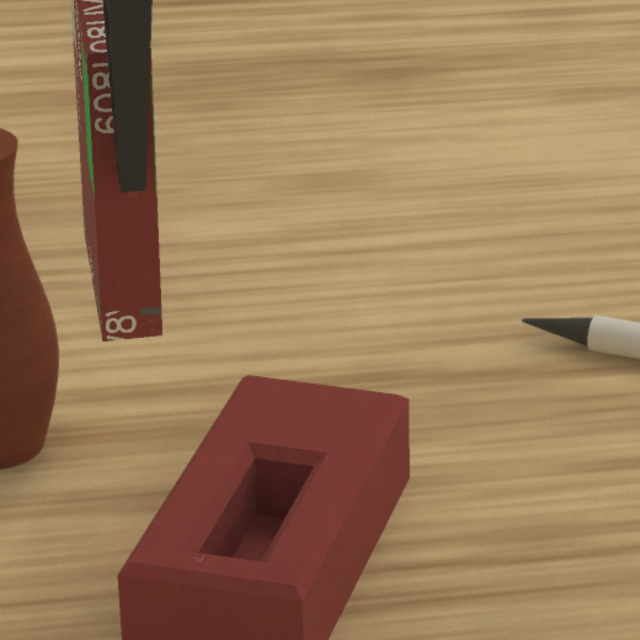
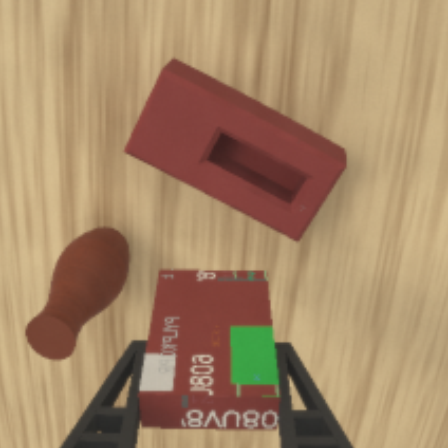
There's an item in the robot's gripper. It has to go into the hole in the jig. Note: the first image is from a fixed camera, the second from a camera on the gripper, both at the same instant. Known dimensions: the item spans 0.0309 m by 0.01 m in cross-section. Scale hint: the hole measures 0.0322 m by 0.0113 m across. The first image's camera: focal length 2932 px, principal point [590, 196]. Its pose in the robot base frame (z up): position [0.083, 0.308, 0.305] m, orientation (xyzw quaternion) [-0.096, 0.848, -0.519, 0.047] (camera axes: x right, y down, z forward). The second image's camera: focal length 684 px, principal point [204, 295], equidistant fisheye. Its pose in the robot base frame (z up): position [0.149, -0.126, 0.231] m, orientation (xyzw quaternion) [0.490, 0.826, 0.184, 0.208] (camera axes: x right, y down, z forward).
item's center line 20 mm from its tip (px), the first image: [118, 188]
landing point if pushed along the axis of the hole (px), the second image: [231, 225]
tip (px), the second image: [212, 285]

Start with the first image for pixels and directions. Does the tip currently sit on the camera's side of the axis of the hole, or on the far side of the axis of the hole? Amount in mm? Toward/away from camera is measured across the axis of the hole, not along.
far side, 6 mm

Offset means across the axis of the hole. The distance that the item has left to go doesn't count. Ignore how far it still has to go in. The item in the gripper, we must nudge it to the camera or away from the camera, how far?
To the camera, 6 mm.
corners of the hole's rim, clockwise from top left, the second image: [220, 134], [307, 180], [290, 207], [205, 162]
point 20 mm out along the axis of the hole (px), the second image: [249, 193]

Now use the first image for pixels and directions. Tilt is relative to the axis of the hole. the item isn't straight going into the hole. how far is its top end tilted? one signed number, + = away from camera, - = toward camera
-8.0°

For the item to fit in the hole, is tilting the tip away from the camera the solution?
No
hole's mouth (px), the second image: [256, 170]
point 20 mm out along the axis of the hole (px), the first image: [252, 402]
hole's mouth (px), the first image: [256, 500]

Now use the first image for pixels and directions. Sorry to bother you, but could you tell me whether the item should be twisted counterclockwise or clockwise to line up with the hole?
Clockwise

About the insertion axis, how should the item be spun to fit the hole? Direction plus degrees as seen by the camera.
CW 26.0°
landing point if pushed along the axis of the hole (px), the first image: [135, 489]

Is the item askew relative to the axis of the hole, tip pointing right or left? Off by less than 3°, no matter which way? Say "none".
none

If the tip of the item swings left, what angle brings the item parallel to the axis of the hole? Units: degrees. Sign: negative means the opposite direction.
-0.7
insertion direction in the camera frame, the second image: [0.16, -0.51, 0.85]
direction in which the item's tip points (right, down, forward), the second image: [0.02, -0.51, 0.86]
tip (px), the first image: [122, 284]
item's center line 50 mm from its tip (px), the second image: [209, 394]

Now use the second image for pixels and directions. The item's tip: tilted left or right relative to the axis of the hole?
left

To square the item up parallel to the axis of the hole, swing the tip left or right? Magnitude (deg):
right, 7.8°
